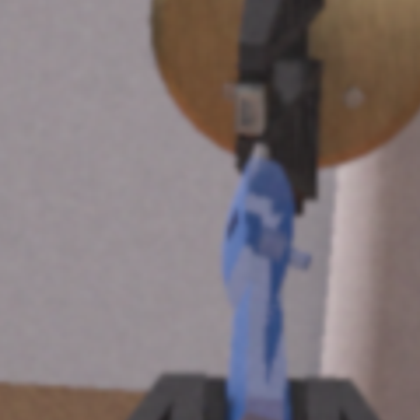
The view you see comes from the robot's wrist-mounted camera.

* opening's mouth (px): (247, 112)
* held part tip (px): (258, 156)
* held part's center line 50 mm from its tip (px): (256, 369)
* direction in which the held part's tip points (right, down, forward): [0.05, -0.39, 0.92]

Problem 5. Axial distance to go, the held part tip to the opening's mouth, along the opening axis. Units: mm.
Hard to tell from nearly end-on: roughly 21 to 43 mm. A look from the side would help.
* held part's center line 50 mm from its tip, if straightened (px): (208, 267)

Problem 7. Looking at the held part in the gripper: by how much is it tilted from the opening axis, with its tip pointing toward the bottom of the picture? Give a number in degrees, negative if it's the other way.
-15

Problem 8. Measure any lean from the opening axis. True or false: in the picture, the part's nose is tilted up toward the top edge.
True

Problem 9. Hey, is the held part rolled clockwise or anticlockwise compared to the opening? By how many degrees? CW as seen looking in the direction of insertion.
Unclear from this view: somewhere between 34° clockwise and 3° clockwise. A closer look or another angle would help.

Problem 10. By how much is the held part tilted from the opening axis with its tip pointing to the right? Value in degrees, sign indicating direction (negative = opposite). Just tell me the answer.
-6

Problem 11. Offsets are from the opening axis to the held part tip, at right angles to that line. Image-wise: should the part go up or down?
Up
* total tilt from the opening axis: 16°
